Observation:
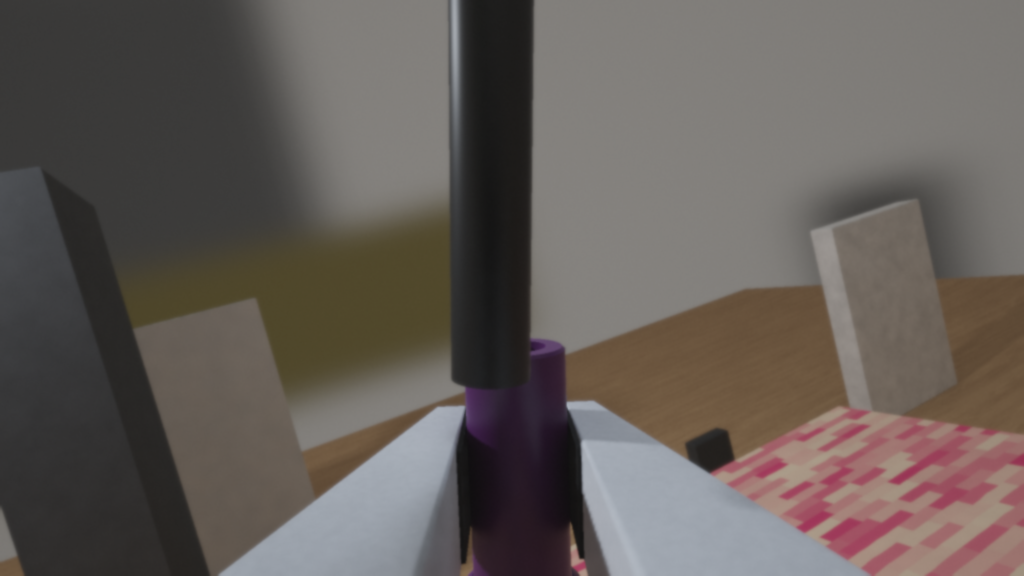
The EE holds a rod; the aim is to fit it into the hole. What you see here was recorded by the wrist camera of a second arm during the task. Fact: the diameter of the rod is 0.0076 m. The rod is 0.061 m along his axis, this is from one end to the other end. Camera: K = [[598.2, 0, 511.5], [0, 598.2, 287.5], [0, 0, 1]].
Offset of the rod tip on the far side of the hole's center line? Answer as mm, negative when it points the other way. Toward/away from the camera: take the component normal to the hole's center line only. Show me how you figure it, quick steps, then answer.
Tip at (490, 377), hole at (514, 346)
Gap along the axis ≈ 0.4 mm
Pushed straight in, it lands at (490, 381)
Its miss has a component of 33.2 px towards the camera
Scale that way ≈ 1.97 px/mm
Offset = 33.2 / 1.97 = 16.9 mm
Final answer: -16.9
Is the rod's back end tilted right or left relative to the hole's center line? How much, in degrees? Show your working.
Tip at (490, 377)
30 mm back along its center line: (491, 48)
If it were straight, that would be at (477, 52)
The difference has a component of 13.9 px right
At about 11.16 px/mm, that's 13.9 / 11.16 = 1.2 mm
Its back end leans asin(1.2 / 30) = 2° that way, so its tip points left
Final answer: Right, 2°
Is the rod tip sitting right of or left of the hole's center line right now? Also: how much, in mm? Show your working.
Tip at (490, 377), hole at (514, 346)
Gap along the axis ≈ 0.4 mm
Pushed straight in, it lands at (490, 381)
Its miss has a component of 24.3 px left
Scale that way ≈ 9.13 px/mm
Offset = 24.3 / 9.13 = 2.7 mm
Final answer: Left, 2.7 mm
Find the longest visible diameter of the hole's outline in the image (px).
63 px
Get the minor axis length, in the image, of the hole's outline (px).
12 px
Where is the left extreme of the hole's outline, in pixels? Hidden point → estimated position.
(482, 347)
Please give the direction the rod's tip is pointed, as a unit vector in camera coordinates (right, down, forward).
[-0.01, 0.99, 0.14]
